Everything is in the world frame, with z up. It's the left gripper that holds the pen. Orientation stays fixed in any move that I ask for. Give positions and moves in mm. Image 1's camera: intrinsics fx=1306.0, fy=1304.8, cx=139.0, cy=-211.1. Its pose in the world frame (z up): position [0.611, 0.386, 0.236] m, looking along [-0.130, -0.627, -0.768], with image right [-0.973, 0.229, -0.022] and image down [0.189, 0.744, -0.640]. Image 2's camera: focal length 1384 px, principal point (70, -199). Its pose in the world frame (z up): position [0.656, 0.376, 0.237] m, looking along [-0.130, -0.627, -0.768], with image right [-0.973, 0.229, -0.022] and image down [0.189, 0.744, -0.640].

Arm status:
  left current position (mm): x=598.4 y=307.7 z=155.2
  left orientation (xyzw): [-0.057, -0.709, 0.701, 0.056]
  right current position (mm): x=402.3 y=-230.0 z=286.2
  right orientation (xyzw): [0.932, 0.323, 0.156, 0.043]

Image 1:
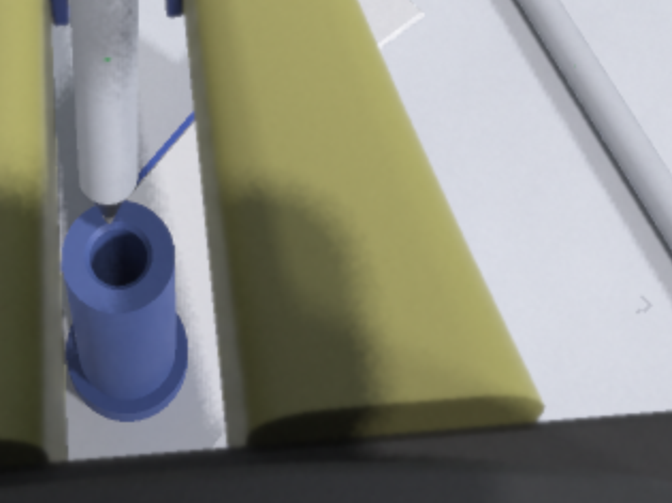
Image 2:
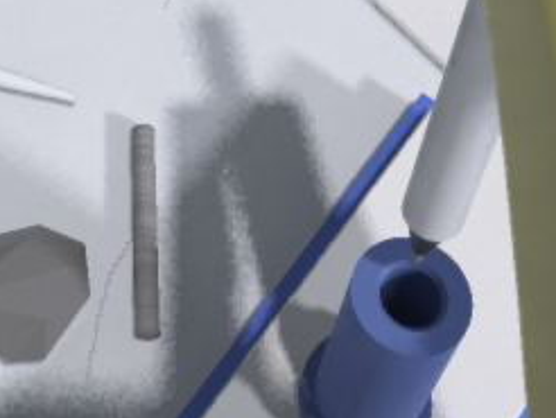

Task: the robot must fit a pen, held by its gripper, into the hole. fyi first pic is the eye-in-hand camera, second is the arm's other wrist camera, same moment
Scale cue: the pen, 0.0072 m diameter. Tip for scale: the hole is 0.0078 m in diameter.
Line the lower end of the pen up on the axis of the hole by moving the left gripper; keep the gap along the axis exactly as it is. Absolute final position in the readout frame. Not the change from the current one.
x=597.7 y=308.7 z=155.2

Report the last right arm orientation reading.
[0.932, 0.323, 0.156, 0.043]

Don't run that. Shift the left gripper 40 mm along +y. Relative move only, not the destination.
x=0.0 y=40.0 z=0.0
